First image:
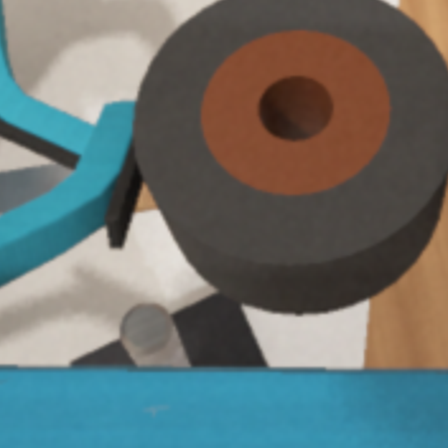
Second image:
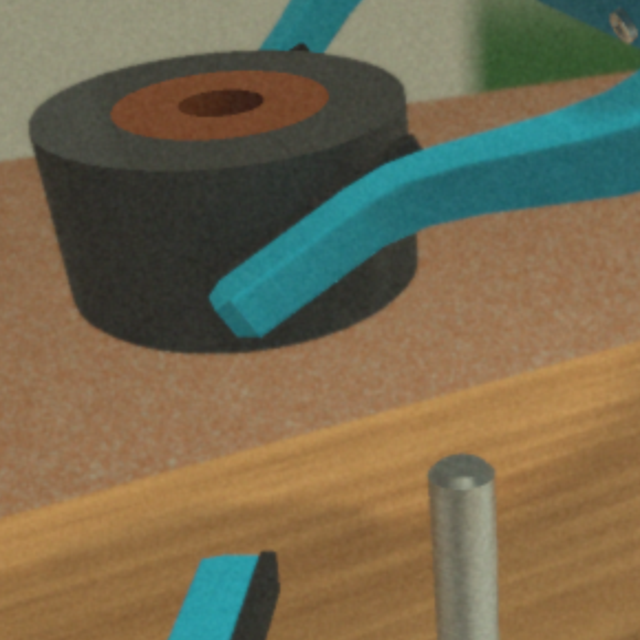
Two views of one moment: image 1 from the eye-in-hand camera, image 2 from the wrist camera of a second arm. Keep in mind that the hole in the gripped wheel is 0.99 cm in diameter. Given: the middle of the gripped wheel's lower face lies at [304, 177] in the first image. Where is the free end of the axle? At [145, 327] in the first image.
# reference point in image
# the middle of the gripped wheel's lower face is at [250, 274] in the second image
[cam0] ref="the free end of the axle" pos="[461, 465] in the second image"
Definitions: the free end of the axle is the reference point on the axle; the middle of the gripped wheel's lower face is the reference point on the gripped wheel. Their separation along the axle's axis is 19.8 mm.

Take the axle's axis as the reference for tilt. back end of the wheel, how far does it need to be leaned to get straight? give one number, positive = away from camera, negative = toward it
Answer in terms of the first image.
-4°

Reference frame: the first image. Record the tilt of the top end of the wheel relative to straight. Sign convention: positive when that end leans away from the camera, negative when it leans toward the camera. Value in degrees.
4°

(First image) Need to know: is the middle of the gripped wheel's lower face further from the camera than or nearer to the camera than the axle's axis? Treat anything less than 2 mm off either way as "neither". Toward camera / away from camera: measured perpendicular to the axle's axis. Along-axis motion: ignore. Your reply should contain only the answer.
further

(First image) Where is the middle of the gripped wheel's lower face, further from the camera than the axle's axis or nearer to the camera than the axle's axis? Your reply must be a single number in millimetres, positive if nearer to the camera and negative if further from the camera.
-14

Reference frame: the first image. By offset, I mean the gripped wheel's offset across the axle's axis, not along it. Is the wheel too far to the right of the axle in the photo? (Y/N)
Y

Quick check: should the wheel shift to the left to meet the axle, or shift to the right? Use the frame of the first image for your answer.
It should shift to the left.

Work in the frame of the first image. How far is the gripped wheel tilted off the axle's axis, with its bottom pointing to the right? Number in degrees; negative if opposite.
5

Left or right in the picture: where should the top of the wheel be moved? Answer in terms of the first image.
Right
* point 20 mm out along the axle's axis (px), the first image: [129, 295]
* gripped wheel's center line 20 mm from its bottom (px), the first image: [296, 113]
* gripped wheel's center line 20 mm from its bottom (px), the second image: [223, 116]
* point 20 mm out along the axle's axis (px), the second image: [454, 312]
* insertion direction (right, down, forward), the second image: [0.01, 0.87, 0.49]
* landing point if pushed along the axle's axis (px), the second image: [268, 416]
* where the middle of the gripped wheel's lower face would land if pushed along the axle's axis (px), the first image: [299, 220]

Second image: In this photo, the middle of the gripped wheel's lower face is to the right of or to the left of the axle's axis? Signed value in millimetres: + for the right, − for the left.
-24

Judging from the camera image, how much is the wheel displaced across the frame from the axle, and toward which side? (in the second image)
24 mm toward the left

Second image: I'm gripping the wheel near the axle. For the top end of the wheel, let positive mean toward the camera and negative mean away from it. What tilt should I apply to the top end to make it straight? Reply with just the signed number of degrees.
-6

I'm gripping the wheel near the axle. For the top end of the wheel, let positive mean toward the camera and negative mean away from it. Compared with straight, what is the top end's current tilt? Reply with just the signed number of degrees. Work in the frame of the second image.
6
